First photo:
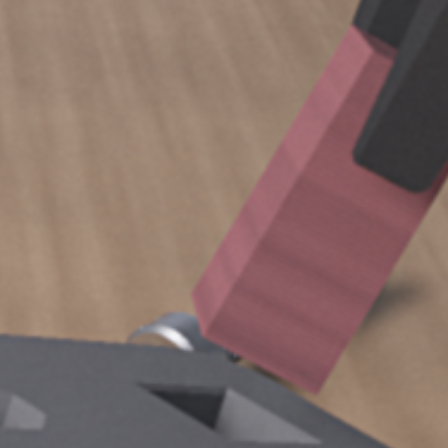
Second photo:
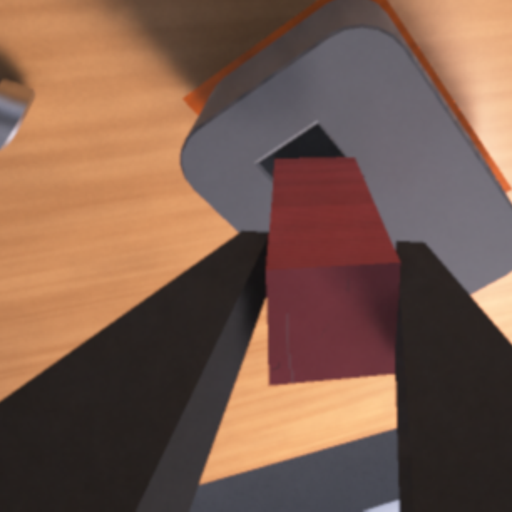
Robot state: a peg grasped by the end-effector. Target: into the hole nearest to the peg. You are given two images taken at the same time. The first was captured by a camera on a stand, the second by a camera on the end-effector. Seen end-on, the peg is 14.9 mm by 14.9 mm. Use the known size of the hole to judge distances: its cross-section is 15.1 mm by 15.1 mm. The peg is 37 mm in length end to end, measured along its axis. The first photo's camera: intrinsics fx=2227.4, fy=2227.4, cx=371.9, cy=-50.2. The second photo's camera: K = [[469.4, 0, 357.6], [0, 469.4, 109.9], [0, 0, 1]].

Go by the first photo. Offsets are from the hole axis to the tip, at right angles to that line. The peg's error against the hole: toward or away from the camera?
Toward
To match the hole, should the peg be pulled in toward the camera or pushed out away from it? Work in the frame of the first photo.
Pushed out
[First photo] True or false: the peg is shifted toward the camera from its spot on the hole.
True
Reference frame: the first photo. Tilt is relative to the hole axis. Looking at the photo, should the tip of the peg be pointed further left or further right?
It should be pointed further right.
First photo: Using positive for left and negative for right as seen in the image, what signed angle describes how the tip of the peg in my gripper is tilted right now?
11.8°
